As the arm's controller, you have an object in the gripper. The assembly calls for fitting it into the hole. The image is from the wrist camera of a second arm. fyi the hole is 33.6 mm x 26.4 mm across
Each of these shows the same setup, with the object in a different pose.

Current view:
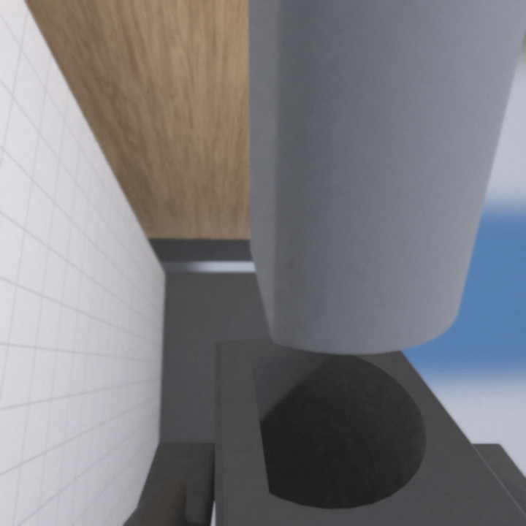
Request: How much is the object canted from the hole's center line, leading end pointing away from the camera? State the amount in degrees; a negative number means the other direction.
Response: 0
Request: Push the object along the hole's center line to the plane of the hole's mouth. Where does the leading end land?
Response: [316, 407]

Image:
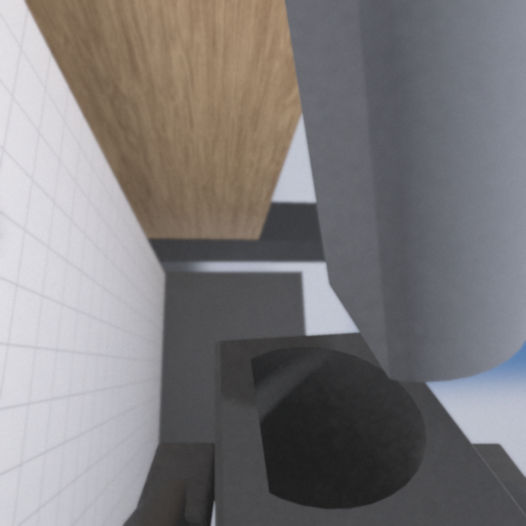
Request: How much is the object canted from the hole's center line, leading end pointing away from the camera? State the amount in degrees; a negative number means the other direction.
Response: 7
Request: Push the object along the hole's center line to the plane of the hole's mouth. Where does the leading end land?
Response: [395, 377]

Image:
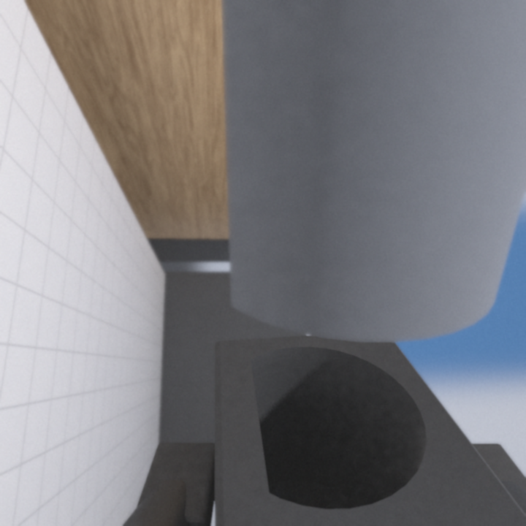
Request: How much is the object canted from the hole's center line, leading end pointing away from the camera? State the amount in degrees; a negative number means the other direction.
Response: 0
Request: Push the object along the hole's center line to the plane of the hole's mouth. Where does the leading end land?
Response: [325, 429]

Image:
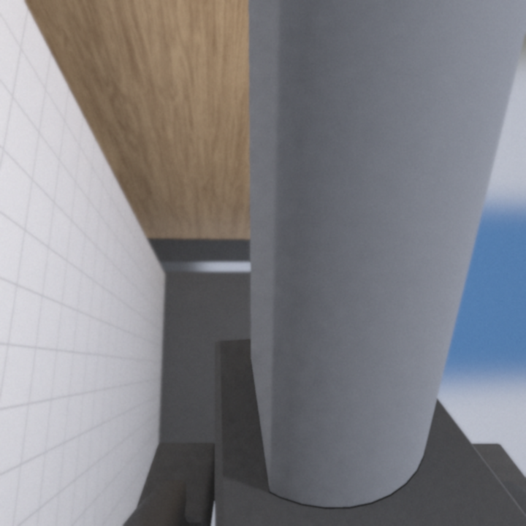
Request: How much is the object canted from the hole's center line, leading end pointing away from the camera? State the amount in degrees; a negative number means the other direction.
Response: 0
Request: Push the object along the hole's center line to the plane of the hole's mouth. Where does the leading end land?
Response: [316, 407]

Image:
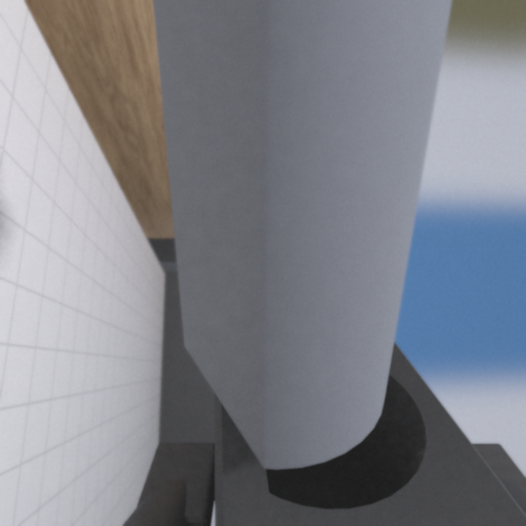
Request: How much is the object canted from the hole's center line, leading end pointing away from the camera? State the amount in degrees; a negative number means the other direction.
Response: 0
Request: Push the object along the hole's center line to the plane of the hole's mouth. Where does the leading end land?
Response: [271, 409]

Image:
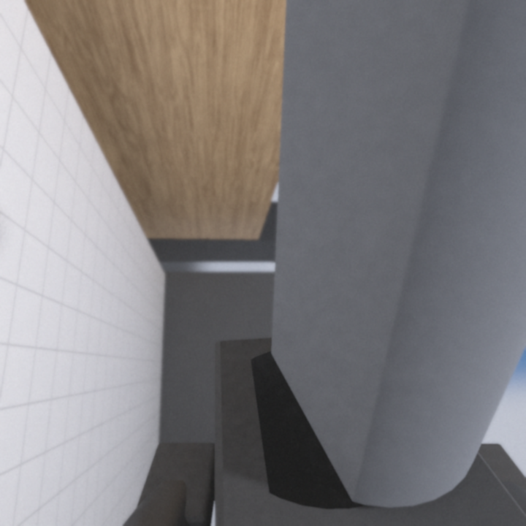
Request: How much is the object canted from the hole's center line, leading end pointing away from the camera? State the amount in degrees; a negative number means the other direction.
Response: 5
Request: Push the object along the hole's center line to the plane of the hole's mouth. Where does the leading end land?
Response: [356, 413]

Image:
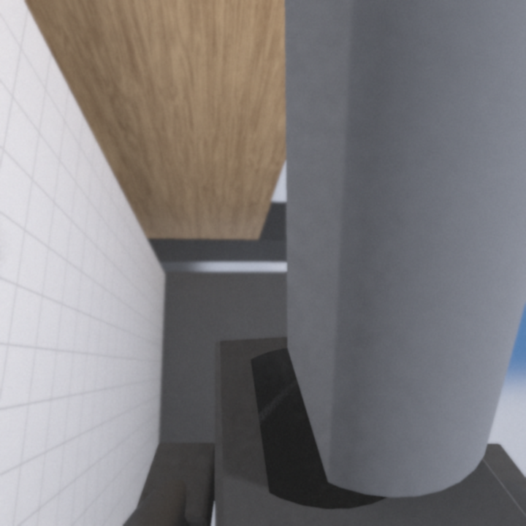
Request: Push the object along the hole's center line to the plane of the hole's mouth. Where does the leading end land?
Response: [360, 417]

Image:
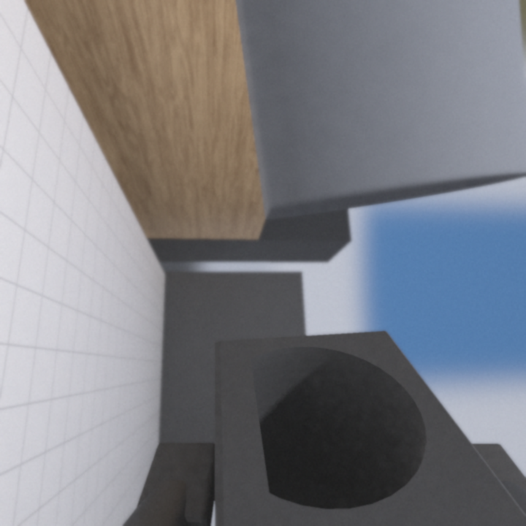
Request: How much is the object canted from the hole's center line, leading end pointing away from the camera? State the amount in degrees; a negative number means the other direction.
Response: -16
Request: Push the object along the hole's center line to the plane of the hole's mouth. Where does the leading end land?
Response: [327, 436]
